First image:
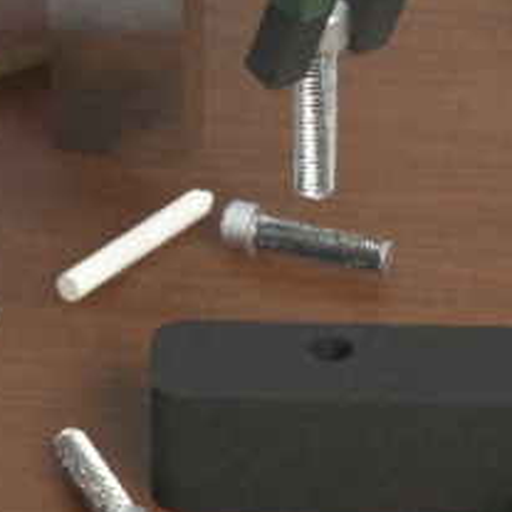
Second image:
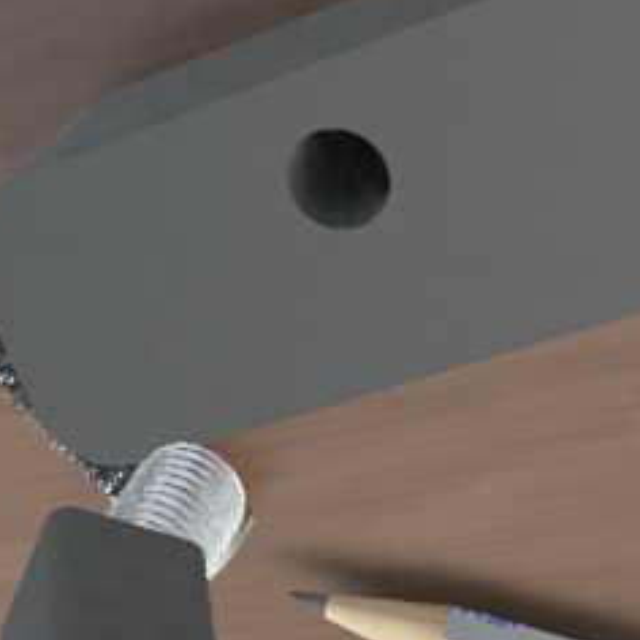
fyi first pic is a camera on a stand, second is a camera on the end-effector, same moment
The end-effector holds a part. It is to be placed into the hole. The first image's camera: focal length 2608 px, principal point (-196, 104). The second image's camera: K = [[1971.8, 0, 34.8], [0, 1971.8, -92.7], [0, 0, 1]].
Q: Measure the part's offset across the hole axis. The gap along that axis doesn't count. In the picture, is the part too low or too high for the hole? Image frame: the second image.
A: It's too low in the picture.

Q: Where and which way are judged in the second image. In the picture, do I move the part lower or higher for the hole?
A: Move it higher in the picture.
